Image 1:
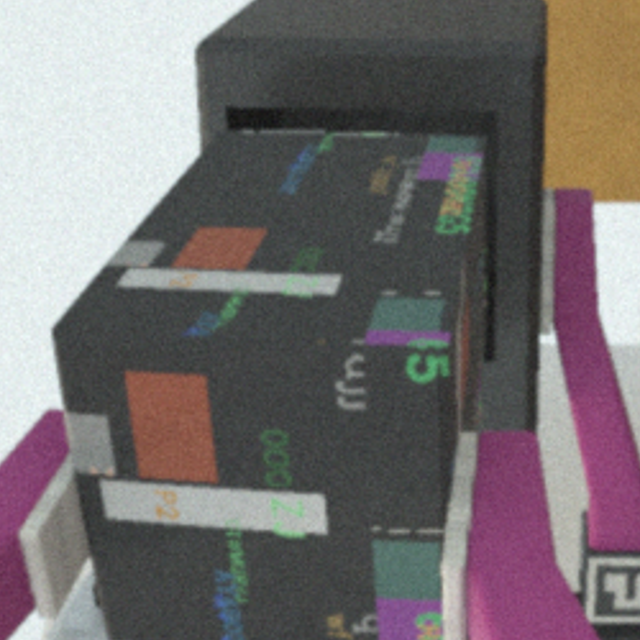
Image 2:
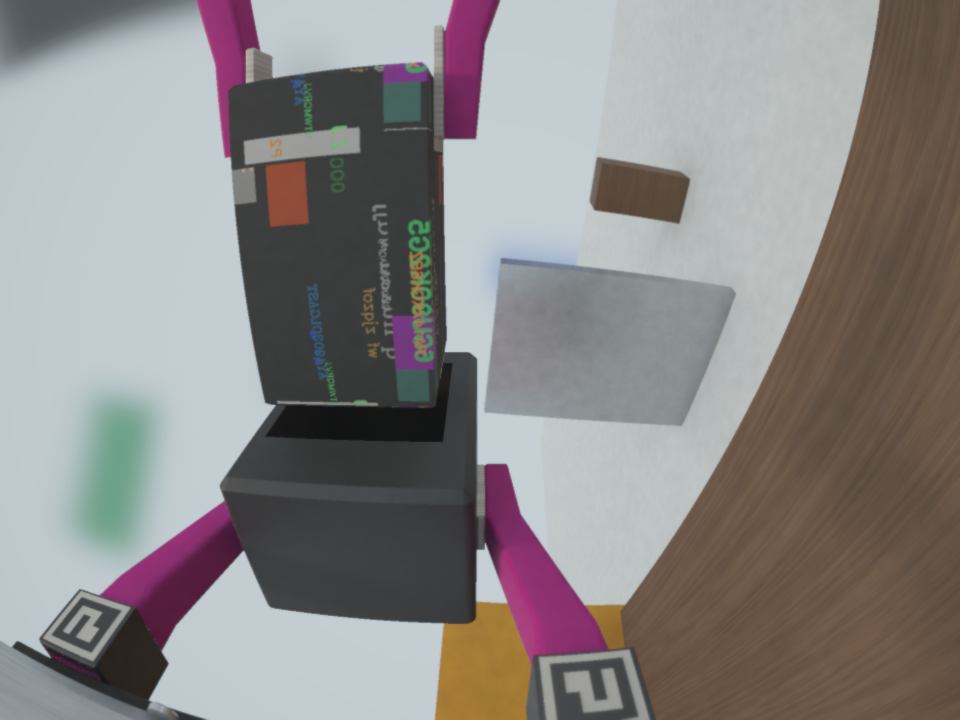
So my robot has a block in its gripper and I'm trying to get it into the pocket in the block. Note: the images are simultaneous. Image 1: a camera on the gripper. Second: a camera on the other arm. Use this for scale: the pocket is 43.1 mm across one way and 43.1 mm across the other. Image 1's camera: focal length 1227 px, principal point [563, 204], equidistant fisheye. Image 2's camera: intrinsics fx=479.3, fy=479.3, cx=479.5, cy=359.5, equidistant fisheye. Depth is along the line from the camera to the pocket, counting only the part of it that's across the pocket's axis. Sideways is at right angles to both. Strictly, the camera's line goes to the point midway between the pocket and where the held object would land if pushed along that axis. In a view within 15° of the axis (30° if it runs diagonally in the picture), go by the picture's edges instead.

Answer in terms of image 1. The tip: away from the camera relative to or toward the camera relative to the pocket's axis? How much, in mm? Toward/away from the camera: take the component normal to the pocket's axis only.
0.0 mm
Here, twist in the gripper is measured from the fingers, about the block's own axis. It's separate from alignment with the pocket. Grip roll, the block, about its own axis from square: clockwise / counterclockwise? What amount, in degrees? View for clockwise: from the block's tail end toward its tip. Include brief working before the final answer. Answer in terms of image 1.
Across its tip, its midline runs from [236, 252] to [478, 259]
Square in the fingers, that would run from [236, 252] to [478, 259]
So it's rolled about 0°
Answer: 0°
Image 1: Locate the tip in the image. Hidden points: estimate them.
[355, 255]
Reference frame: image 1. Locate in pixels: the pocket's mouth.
[362, 238]
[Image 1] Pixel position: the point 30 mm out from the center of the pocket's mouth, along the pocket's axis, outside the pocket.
[331, 317]
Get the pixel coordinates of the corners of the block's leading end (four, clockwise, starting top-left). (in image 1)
[228, 135], [479, 140], [478, 369], [244, 361]
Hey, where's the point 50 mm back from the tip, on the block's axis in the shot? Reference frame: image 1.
[294, 415]
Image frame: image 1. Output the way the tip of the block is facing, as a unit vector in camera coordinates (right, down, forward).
[-0.01, -0.34, 0.94]
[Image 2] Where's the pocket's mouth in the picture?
[368, 396]
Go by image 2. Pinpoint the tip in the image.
[365, 370]
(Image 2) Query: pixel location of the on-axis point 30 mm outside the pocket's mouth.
[357, 286]
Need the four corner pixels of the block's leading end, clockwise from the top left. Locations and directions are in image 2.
[318, 343], [443, 343], [431, 407], [270, 404]
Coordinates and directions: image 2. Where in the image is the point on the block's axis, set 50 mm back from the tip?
[350, 173]
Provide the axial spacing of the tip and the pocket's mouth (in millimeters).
7.5 mm
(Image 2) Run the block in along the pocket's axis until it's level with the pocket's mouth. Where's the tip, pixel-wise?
[368, 396]
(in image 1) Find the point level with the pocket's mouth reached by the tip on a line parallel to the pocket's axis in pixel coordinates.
[362, 238]
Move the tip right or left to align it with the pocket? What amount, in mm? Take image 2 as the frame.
0.0 mm
